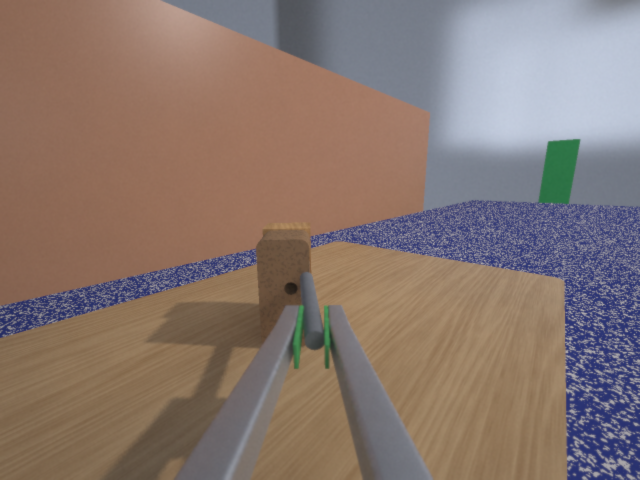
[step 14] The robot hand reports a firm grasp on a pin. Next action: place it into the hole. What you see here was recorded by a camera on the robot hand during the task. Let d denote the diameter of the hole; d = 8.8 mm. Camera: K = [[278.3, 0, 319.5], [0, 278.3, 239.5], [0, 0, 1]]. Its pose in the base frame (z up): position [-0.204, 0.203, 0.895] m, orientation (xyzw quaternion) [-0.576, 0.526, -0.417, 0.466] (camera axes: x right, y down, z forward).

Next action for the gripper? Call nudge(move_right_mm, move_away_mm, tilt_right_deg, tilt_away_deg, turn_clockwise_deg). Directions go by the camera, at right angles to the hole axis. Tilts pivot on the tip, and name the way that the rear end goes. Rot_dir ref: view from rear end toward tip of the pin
nudge(-9.2, 8.5, -3, 1, 0)

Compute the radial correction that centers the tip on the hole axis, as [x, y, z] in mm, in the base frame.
[-1.4, 10.1, -7.3]

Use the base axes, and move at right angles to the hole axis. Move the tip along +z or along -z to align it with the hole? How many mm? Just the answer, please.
7.3 mm -z

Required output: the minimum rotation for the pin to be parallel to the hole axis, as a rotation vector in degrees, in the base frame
[0, 0, -3]

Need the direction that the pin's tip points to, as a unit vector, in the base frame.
[0.98, 0.20, 0.00]
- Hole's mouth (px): (290, 288)
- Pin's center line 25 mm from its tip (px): (308, 293)
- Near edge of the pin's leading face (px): (307, 272)
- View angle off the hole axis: 23°
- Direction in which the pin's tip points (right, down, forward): [-0.10, -0.21, 0.97]
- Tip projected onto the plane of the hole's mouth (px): (306, 277)
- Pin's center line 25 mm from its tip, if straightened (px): (305, 294)
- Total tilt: 3°
